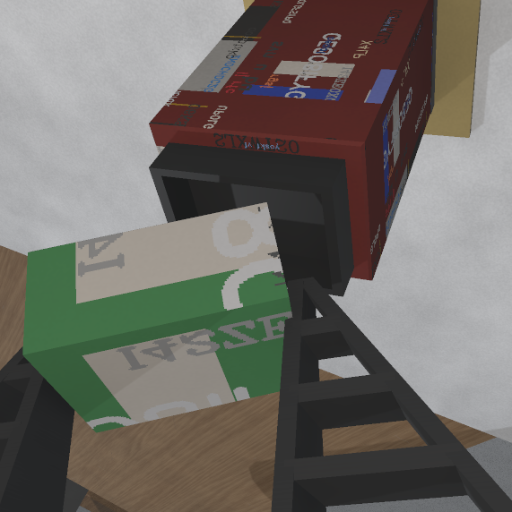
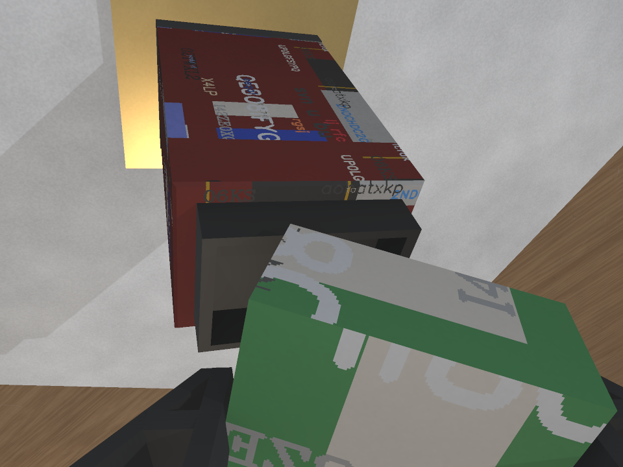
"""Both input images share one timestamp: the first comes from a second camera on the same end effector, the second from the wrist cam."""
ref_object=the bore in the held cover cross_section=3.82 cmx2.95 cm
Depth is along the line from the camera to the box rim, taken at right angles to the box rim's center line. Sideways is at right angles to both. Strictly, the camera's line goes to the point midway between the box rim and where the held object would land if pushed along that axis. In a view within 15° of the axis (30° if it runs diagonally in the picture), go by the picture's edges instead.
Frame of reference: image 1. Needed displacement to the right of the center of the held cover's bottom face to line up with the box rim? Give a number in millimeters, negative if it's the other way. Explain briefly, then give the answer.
Leading end at (171, 278), box rim at (249, 234)
Gap along the axis ≈ 13.6 mm
Pushed straight on, it lands at (201, 232)
Its miss has a component of 42.1 px to the left
Scale that way ≈ 4.98 px/mm
Offset = 42.1 / 4.98 = 8.5 mm
So: 8.5
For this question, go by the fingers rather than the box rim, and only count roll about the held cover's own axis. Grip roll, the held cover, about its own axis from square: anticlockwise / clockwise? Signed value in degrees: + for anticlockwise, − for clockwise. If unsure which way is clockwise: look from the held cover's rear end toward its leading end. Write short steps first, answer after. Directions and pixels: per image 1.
Across its leading end, its midline runs from (64, 301) to (277, 256)
Square in the fingers, that would run from (77, 314) to (271, 241)
So it's rolled about 14° clockwise
So: -14
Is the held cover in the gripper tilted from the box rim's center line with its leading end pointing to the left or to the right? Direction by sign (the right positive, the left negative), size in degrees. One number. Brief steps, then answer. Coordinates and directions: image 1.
Leading end at (171, 278)
20 mm back along its center line: (181, 370)
If it were straight, that would be at (120, 360)
The difference has a component of 58.4 px to the right
At about 5.82 px/mm, that's 58.4 / 5.82 = 10.0 mm
Its rear end leans asin(10.0 / 20) = 30° that way, so its leading end points to the left
So: -30
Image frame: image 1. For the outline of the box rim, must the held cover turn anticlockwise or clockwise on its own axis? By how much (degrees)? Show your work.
Across its leading end, its midline runs from (64, 301) to (277, 256)
Matched to the box rim, that would run from (66, 304) to (276, 253)
So it's rolled about 3° clockwise
So: 3° anticlockwise
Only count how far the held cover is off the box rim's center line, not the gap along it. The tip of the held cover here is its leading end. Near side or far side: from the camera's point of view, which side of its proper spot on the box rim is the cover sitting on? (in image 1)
Far side
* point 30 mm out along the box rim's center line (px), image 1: (184, 350)
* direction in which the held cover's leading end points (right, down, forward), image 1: [-0.20, -0.80, 0.57]
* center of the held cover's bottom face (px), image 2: (392, 344)
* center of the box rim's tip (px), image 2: (305, 293)
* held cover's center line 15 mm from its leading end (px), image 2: (387, 415)
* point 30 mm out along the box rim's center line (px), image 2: (362, 459)
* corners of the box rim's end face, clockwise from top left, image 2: (202, 238), (421, 229), (377, 331), (198, 352)
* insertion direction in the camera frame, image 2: [-0.27, -0.67, 0.70]
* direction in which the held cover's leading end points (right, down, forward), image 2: [0.19, -0.45, 0.87]
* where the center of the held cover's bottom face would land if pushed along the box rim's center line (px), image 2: (363, 283)
